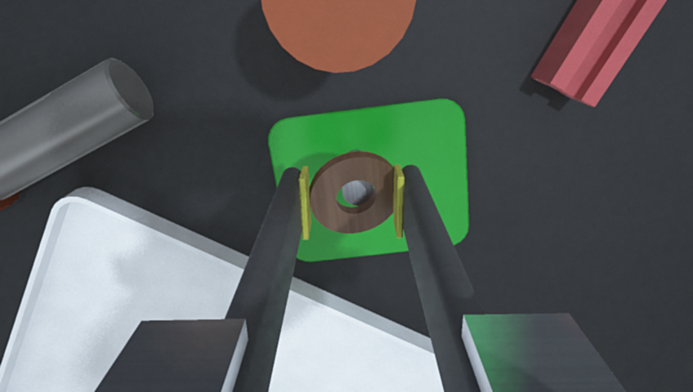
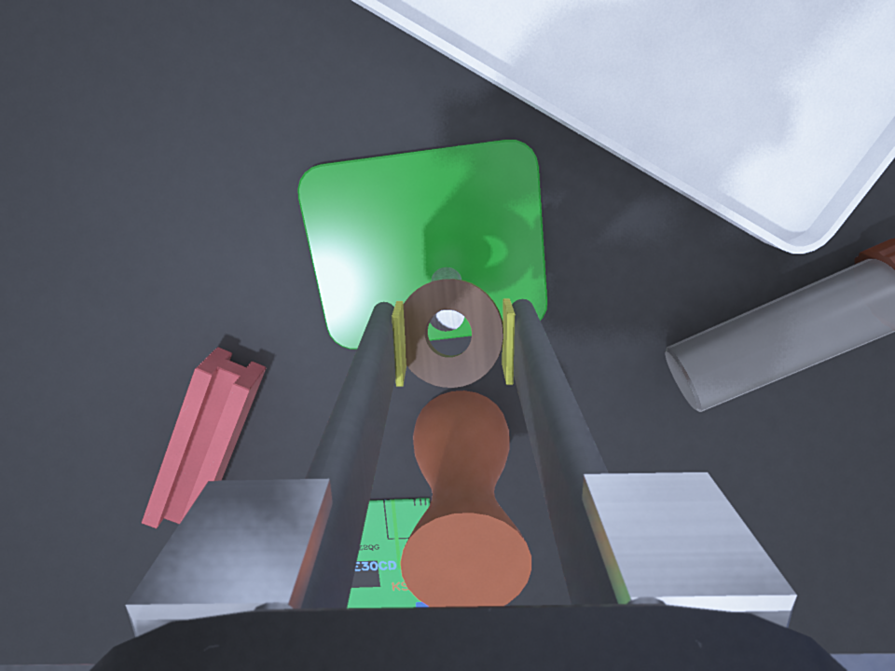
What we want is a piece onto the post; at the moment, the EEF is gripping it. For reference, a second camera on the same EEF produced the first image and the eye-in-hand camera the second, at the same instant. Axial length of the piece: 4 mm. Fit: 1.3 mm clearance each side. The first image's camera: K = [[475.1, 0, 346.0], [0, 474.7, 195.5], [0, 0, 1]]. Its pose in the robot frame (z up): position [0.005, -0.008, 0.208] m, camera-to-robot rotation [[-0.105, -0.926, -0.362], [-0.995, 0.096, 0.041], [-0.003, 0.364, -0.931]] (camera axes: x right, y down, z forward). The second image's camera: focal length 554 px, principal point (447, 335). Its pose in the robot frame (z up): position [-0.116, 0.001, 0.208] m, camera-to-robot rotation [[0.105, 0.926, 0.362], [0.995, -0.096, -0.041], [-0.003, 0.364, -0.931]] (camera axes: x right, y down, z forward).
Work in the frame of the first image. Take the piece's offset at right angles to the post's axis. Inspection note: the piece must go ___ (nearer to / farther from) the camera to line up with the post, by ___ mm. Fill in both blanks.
Farther from, 3.2 mm

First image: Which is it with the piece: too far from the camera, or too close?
Too close to the camera, 3.2 mm.

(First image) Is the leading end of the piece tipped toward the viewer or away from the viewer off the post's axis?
toward

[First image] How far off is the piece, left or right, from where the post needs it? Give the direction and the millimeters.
1.4 mm left

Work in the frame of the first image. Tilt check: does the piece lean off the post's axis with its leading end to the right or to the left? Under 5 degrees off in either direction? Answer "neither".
left

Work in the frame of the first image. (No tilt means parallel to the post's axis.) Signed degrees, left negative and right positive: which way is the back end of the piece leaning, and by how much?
+10°
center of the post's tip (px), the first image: (357, 191)
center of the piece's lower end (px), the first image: (354, 190)
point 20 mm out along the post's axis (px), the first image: (359, 212)
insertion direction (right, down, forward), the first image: [0.00, -0.36, 0.93]
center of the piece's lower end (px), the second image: (450, 332)
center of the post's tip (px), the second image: (445, 314)
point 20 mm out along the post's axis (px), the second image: (445, 337)
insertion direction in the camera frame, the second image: [0.00, -0.36, 0.93]
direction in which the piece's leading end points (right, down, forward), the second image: [0.19, -0.12, 0.97]
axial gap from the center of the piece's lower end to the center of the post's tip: 7.9 mm
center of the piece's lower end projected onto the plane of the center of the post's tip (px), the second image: (450, 323)
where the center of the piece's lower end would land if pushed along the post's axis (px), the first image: (353, 183)

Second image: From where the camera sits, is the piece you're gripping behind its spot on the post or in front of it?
Behind

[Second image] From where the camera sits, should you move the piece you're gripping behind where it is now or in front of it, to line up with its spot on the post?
In front
